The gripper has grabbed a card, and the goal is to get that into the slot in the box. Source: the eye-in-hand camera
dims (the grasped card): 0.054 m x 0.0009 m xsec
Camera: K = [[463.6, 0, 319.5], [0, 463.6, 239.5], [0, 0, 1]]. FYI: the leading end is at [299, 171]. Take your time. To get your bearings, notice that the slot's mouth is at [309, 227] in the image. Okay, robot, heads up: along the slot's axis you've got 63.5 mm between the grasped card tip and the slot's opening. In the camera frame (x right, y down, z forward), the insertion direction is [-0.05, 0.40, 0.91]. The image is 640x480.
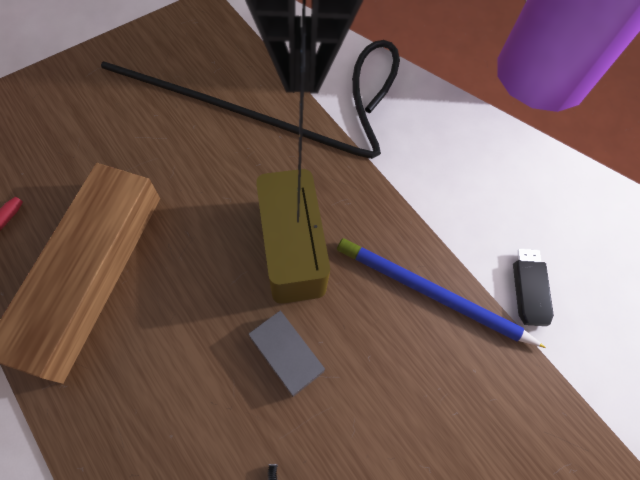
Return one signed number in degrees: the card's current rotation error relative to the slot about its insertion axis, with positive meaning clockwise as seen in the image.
10
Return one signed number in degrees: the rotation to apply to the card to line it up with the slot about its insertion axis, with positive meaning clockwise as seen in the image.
-10
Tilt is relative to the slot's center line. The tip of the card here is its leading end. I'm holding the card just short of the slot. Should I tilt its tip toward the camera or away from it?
Away from the camera.
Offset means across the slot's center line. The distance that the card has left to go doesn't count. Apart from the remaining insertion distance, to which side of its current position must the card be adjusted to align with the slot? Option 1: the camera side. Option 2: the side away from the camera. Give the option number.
2
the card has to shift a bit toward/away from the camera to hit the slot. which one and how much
away, 1.6 mm
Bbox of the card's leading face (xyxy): [297, 127, 300, 220]
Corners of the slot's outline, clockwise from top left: [301, 189], [304, 188], [318, 268], [315, 269]
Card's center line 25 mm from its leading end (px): [300, 136]
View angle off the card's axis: 35°
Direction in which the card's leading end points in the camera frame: [-0.06, 0.44, 0.89]
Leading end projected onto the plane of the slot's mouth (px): [298, 229]
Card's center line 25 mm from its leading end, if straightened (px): [299, 139]
